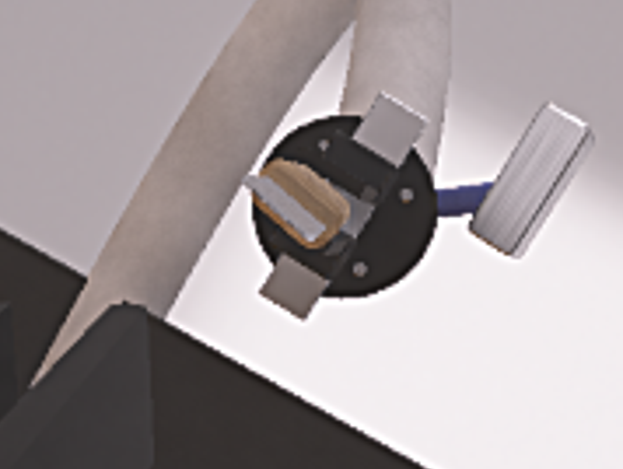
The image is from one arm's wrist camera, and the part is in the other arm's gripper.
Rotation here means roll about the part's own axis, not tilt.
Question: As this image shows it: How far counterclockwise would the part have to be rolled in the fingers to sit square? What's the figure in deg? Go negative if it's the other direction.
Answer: 9.7

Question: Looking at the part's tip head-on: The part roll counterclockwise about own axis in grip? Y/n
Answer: no

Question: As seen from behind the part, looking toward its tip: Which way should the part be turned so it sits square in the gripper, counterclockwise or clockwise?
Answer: clockwise

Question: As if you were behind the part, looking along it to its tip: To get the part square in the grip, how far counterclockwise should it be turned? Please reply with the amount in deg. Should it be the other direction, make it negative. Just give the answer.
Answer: -9.7
